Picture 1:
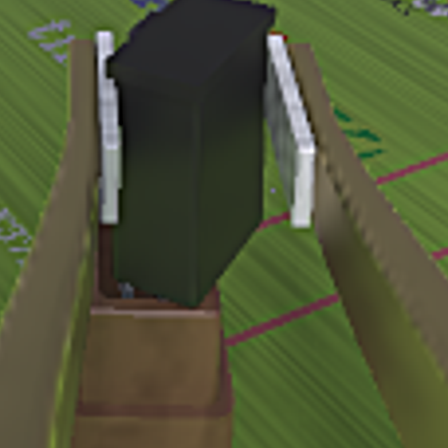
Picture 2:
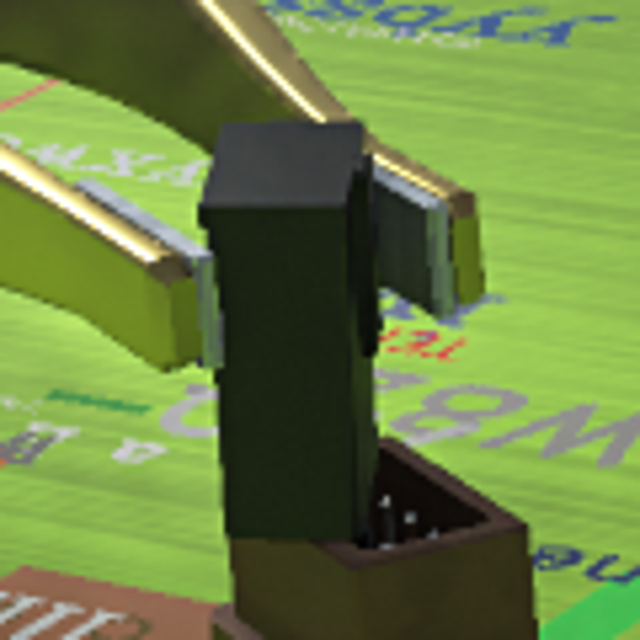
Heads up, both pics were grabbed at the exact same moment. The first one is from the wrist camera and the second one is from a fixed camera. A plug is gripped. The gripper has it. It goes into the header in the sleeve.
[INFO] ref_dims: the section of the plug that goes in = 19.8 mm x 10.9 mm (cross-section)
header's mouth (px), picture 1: [145, 242]
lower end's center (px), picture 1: [189, 249]
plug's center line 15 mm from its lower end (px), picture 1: [191, 135]
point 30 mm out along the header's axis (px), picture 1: [153, 15]
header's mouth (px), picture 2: [372, 497]
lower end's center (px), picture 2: [302, 495]
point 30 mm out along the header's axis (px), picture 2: [340, 140]
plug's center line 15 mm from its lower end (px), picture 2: [292, 318]
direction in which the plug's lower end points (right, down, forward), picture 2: [0.09, 0.97, 0.21]
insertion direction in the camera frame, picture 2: [0.11, 0.97, 0.20]
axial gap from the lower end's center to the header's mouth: 0.7 mm
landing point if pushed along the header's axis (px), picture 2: [303, 503]
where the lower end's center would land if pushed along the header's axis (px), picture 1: [189, 254]
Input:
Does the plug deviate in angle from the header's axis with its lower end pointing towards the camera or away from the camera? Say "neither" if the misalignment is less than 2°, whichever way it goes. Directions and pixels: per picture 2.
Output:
neither
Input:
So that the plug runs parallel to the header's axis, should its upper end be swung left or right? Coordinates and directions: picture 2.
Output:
left
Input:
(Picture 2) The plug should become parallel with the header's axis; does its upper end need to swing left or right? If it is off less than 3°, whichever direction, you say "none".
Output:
none
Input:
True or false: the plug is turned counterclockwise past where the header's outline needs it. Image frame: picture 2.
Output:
False
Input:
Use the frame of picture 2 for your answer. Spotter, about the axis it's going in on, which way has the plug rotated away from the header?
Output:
Clockwise
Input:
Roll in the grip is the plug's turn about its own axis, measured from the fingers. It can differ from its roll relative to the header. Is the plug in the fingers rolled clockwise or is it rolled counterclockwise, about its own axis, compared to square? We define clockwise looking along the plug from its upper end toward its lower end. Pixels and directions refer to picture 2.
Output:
clockwise
